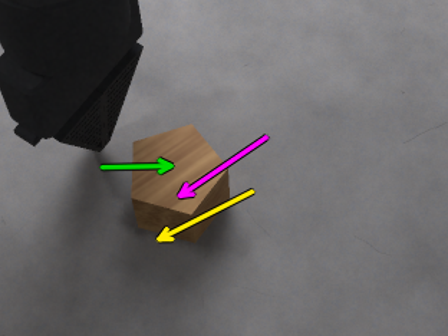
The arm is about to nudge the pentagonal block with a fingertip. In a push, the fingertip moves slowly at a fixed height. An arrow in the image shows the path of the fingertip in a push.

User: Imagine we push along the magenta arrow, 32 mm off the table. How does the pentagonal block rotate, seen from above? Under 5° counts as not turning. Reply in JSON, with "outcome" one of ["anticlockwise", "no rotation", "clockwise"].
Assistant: {"outcome": "clockwise"}
